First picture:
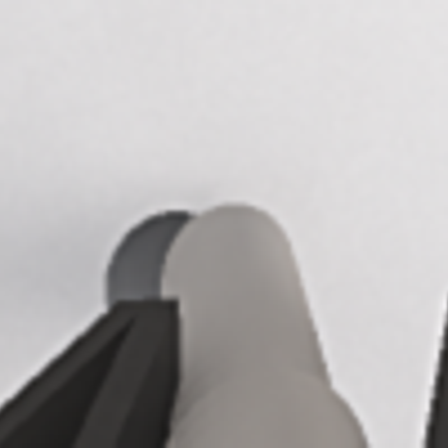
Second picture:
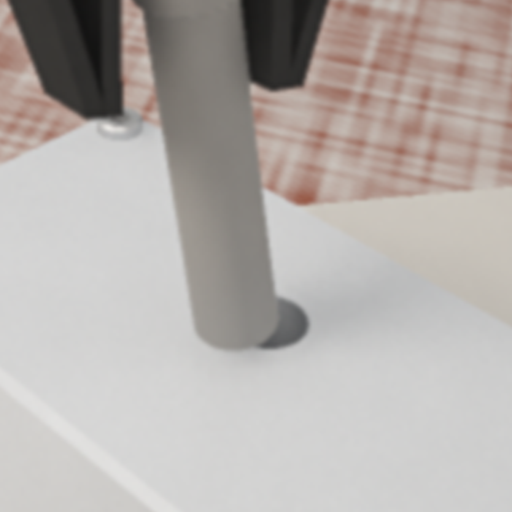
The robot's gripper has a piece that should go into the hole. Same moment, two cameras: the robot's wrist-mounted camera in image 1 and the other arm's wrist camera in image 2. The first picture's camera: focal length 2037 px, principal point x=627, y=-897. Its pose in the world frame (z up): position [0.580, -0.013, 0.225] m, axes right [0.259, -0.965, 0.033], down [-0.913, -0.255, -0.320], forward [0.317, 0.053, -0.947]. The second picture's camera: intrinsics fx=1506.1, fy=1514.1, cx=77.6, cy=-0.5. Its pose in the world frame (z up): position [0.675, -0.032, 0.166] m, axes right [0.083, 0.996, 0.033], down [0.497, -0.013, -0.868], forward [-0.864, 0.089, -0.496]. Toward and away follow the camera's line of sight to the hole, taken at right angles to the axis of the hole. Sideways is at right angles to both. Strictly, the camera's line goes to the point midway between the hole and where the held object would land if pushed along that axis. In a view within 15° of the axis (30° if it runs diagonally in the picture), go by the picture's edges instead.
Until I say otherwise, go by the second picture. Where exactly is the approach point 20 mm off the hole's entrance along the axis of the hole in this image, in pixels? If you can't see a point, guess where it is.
x=273, y=183

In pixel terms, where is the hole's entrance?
x=266, y=321

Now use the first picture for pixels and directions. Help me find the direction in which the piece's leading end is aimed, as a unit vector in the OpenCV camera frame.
[-0.22, 0.28, 0.93]

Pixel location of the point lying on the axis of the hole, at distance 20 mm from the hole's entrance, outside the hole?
x=126, y=371

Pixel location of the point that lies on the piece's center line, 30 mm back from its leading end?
x=248, y=395

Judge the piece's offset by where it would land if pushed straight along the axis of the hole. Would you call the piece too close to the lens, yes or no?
Yes

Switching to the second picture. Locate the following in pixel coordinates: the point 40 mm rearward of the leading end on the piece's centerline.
x=196, y=43

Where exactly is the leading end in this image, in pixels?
x=235, y=319

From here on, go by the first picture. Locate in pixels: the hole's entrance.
x=171, y=284

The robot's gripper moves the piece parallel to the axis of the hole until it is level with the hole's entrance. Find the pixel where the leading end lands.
x=232, y=267

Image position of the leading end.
x=228, y=276

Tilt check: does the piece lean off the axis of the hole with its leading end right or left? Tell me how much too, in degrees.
Left, 8°

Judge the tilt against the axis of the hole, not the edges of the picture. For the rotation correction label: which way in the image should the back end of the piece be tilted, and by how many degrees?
Left, 8°

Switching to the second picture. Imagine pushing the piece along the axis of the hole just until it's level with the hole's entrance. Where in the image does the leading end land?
x=235, y=335
